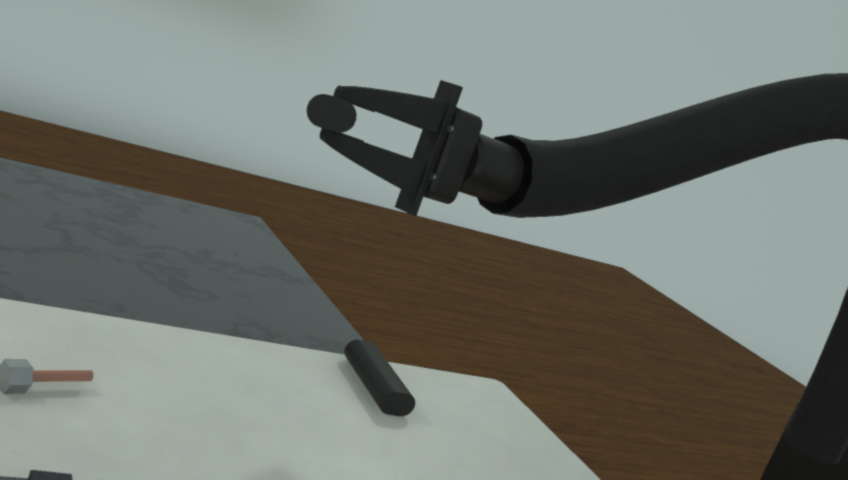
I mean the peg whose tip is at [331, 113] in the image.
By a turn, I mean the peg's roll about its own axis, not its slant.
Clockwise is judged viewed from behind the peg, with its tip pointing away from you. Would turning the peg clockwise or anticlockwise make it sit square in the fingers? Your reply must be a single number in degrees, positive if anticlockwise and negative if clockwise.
3
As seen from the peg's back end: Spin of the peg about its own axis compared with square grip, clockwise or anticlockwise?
clockwise
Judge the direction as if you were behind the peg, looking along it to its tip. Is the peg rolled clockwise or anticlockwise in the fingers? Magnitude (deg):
clockwise, 3°
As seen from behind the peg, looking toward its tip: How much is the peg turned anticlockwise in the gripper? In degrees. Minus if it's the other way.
-3
